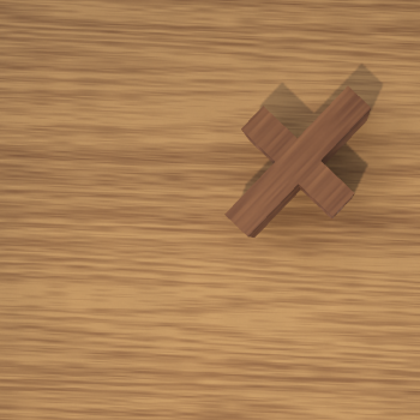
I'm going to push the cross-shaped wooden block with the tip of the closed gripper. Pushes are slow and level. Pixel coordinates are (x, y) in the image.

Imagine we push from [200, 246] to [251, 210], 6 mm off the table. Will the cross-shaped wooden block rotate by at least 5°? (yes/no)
no
